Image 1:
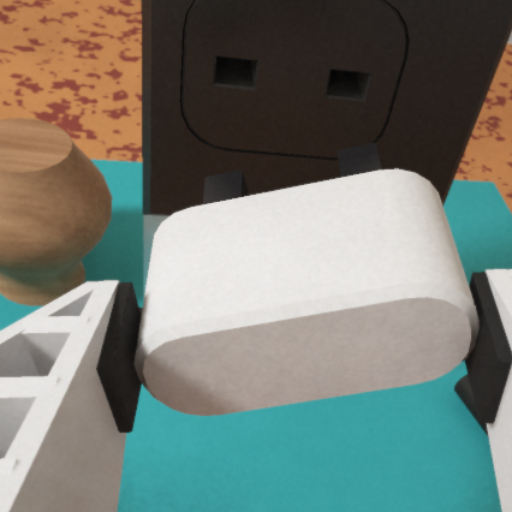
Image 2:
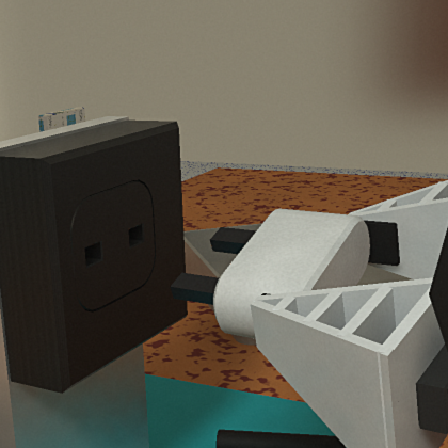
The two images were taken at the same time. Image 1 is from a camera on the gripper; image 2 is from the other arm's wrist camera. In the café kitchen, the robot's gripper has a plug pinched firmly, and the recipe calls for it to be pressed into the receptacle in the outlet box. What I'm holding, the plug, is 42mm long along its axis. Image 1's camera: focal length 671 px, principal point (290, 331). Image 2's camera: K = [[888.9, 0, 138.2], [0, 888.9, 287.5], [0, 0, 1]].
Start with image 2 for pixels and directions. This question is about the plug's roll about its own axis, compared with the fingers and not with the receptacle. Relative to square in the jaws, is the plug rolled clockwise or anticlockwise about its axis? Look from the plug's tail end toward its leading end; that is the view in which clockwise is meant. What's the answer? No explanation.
Anticlockwise
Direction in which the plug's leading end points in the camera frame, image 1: [-0.04, -0.73, 0.68]
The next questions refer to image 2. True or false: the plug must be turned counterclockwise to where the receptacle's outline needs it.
False
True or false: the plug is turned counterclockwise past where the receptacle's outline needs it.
True
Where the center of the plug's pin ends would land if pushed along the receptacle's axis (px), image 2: (111, 251)
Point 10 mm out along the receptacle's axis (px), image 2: (144, 247)
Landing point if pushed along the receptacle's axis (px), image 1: (278, 84)
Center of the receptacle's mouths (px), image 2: (116, 244)
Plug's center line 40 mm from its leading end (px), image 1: (304, 349)
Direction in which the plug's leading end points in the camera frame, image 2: [-0.81, -0.13, 0.58]
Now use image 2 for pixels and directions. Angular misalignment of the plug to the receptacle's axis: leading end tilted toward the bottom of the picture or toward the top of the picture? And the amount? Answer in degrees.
Up, 1°
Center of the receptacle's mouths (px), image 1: (292, 79)
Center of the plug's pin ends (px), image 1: (291, 168)
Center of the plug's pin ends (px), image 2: (196, 261)
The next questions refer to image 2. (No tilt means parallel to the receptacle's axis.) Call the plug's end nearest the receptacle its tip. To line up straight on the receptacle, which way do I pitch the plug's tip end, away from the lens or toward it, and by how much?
Toward the lens, 3°
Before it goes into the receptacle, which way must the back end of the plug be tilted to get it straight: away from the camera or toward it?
The back end must be tilted 3° away from the camera.
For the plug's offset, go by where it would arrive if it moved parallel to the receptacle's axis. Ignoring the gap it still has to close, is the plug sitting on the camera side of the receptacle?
Yes
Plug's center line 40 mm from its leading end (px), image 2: (331, 279)
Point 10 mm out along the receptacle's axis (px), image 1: (297, 105)
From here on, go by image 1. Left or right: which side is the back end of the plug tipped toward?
Left
